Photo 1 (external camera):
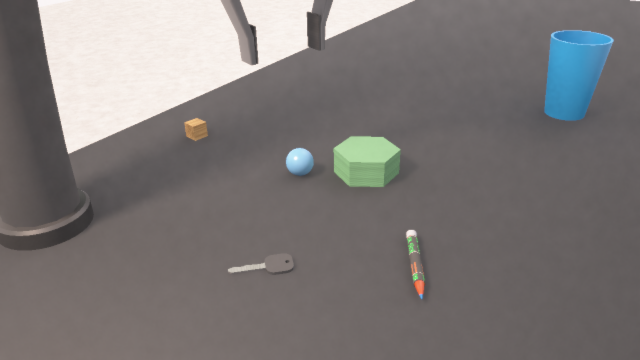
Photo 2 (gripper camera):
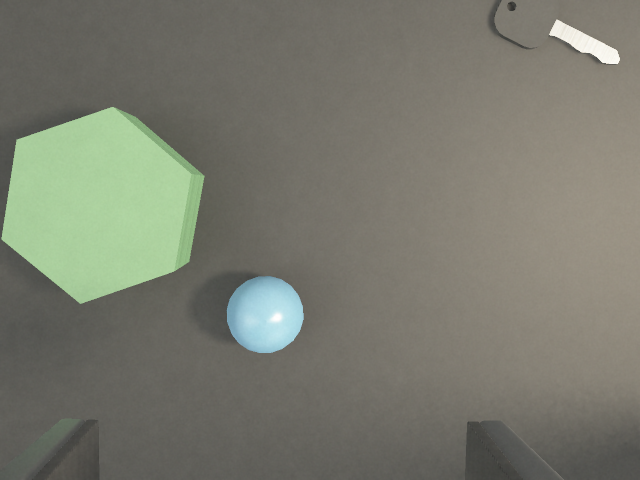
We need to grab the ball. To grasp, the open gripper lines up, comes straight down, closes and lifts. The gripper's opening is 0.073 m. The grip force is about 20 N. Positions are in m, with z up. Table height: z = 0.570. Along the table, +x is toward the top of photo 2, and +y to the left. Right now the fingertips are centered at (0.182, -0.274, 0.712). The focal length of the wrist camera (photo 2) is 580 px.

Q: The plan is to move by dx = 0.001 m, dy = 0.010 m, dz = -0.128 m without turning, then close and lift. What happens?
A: It's held firmly, and lifts cleanly.

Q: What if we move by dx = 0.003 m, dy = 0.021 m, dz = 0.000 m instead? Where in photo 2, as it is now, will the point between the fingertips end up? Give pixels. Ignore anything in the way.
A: (178, 459)

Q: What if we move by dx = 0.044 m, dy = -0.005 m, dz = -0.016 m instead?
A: (309, 246)

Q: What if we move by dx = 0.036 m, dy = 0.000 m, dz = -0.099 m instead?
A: (290, 244)

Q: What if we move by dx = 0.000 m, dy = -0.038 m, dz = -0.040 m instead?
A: (428, 397)
